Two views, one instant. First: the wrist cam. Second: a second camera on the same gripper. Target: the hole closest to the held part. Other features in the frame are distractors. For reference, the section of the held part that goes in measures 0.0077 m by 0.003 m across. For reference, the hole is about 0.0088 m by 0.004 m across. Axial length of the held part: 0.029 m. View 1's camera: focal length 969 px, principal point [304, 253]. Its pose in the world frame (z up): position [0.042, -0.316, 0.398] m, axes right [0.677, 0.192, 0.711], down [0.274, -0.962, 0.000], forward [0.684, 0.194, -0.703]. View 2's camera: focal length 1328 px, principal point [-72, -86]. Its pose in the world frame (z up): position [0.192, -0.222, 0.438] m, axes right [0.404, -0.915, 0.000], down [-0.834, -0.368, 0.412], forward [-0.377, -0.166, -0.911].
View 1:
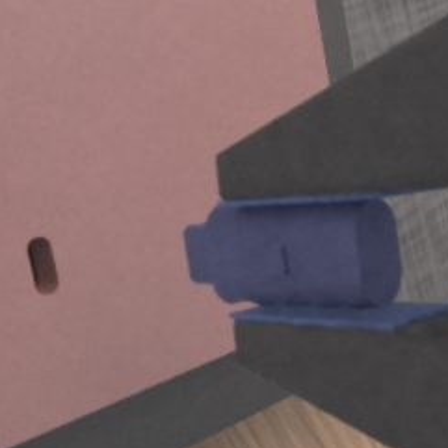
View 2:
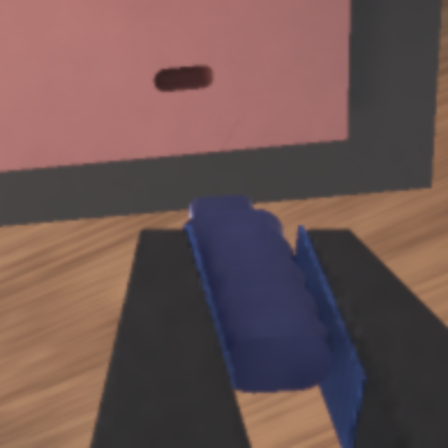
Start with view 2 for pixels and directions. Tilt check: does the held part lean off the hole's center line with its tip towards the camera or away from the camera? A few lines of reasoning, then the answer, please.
If it were straight, the held part would be seen about 38° from end-on
It's seen about 36° from end-on
Its rear end leans 38 - 36 = 2° towards the camera, so its tip points away from the camera
=> away
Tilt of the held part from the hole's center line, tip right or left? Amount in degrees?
left, 1°
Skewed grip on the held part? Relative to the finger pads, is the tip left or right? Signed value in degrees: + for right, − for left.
0
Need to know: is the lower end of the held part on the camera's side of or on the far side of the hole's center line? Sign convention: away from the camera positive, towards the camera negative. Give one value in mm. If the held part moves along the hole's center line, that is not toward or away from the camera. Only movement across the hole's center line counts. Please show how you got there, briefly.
View 2: tip at [219, 205], hole at [183, 78]
View 1: tip at [194, 253], hole at [43, 266]
Let g be the gap along the axis, d the offset away from view 2's camera, and s the offset to the right in view 2
s ≈ -0.8 mm
In view 2 it looks 16.1 mm out along the axis: 0.54 g + 0.84 d = 16.1
In view 1 it looks 18.2 mm out along the axis: 0.5 g - 0.75 d + 0.42 s = 18.2
Solving: g = 33.5 mm, d = -2.4 mm
=> -2.4
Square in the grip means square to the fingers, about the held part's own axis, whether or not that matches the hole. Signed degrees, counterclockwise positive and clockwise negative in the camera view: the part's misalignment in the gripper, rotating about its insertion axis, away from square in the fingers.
4°
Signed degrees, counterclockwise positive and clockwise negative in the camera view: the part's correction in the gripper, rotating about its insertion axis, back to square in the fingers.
-4°
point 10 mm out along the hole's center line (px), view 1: [80, 266]
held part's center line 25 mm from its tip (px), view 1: [350, 252]
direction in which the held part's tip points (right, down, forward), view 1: [-0.75, 0.00, 0.67]
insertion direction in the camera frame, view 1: [-0.71, 0.00, 0.70]
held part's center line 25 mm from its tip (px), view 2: [268, 339]
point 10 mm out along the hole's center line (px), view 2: [196, 116]
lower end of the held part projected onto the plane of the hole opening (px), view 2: [174, 67]
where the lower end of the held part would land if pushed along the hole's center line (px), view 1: [53, 253]
